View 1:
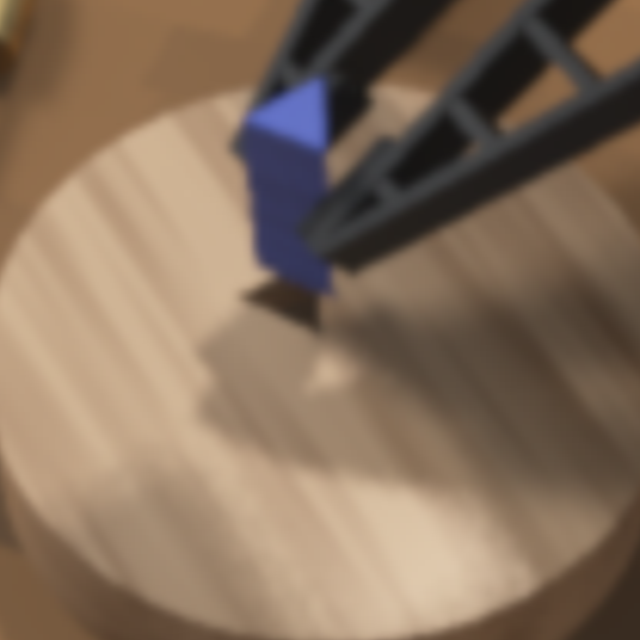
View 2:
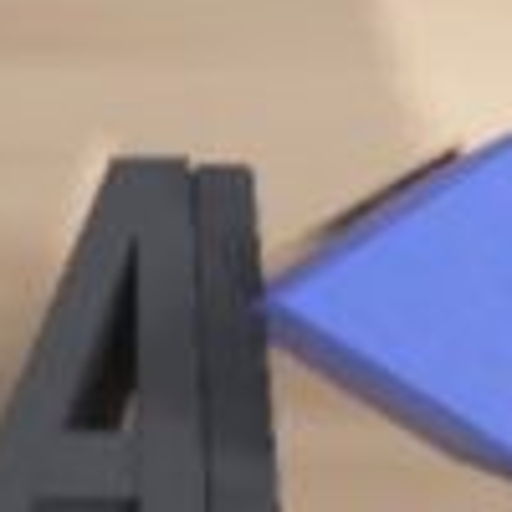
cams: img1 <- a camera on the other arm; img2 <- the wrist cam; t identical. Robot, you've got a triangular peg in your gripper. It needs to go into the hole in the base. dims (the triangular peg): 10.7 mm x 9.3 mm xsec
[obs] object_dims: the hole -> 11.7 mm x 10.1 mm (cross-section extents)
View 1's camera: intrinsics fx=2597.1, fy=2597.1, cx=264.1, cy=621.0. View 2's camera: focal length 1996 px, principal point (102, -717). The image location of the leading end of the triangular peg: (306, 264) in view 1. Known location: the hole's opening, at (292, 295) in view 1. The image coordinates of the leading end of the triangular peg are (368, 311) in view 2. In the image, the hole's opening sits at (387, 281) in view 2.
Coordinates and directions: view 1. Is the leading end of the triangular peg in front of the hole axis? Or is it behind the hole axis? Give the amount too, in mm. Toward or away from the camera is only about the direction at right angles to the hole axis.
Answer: 1.1 mm in front

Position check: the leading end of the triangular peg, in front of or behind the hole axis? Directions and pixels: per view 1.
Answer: in front

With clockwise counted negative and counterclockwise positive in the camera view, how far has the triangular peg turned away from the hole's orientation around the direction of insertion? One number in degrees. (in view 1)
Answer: +2°

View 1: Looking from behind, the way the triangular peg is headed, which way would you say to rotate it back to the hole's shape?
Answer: Clockwise.

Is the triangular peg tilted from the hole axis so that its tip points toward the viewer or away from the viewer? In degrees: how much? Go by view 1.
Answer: 2 degrees away

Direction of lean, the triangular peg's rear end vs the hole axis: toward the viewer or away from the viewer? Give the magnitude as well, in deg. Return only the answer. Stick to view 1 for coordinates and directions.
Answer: 2 degrees toward

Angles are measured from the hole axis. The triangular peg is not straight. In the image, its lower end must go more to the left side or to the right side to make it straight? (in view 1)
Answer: left

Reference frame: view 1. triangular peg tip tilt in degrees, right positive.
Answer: 2
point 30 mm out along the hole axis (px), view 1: (291, 133)
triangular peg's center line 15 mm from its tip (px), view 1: (301, 186)
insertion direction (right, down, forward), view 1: [0.01, 0.50, 0.86]
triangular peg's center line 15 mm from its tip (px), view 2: (417, 306)
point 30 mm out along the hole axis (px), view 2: (510, 313)
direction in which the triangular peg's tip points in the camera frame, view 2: [0.00, 0.47, 0.88]
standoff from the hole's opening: 7.6 mm
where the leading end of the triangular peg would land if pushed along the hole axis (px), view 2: (347, 303)
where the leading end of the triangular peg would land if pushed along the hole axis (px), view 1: (306, 302)

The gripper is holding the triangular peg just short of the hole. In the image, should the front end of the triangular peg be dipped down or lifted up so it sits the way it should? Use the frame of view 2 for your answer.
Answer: up

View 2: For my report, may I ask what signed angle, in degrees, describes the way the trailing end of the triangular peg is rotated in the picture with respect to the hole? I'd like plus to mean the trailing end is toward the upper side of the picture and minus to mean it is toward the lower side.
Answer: +3°

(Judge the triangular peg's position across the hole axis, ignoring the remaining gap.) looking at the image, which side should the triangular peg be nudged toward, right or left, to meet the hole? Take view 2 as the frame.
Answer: right

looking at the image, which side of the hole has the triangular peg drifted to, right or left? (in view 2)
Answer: left
